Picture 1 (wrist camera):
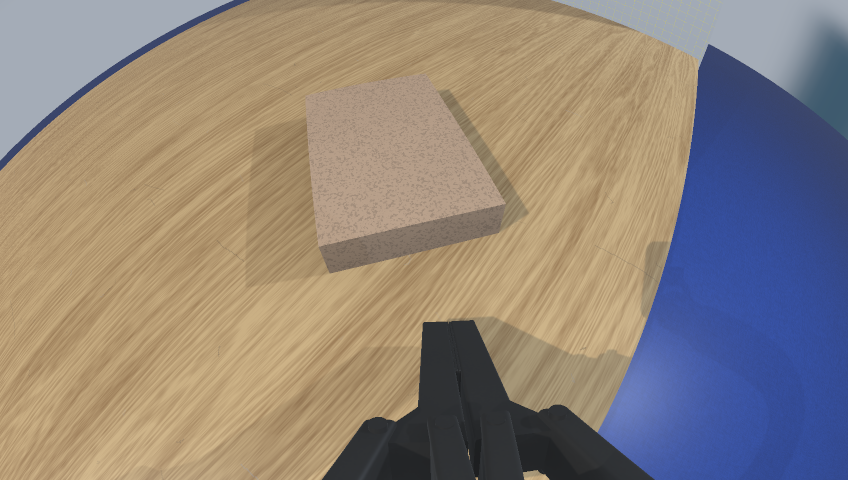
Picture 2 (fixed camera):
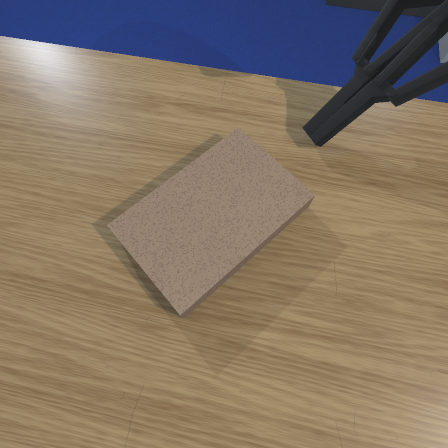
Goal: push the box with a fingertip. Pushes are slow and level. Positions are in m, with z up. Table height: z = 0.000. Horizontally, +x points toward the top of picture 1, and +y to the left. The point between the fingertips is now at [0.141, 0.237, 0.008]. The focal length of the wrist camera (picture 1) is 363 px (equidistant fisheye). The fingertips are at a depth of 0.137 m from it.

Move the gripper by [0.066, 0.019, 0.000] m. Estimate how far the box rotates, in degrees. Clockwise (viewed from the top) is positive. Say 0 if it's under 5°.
0

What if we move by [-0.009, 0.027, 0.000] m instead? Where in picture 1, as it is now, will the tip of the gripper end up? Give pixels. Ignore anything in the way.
[379, 359]

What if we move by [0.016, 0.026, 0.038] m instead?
[372, 247]
